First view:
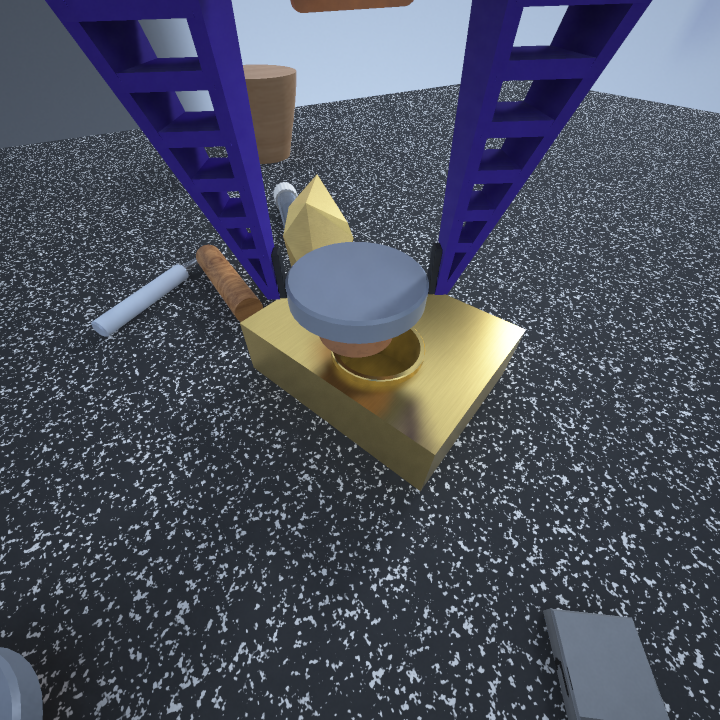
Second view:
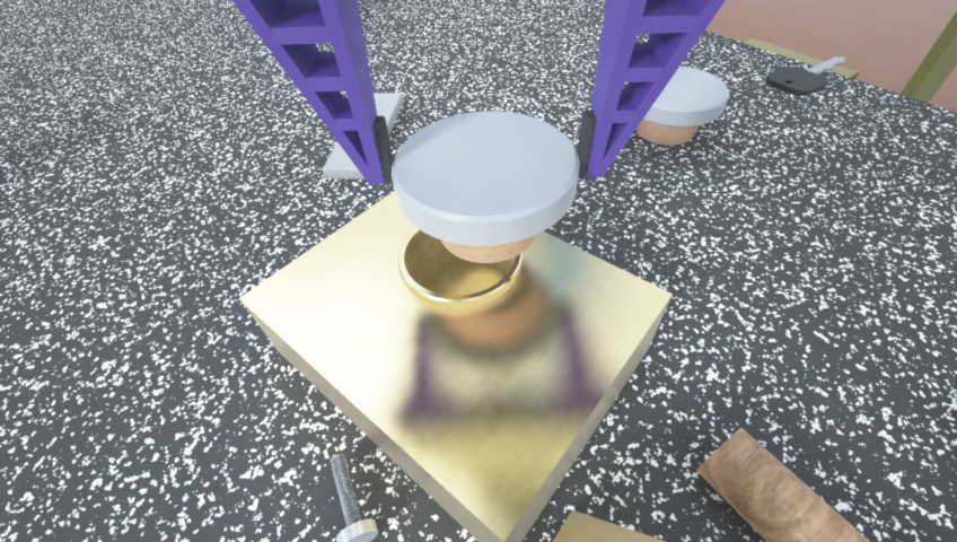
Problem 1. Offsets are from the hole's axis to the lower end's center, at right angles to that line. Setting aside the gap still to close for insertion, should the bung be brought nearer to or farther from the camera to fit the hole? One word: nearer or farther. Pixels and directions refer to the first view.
farther
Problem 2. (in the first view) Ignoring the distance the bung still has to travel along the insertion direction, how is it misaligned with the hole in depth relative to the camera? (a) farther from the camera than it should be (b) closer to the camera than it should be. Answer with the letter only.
b
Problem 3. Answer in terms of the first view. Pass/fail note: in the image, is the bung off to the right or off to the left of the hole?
Off to the left
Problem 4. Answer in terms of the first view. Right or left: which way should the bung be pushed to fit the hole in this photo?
It should be pushed to the right.
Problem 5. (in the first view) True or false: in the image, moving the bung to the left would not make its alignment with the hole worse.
False
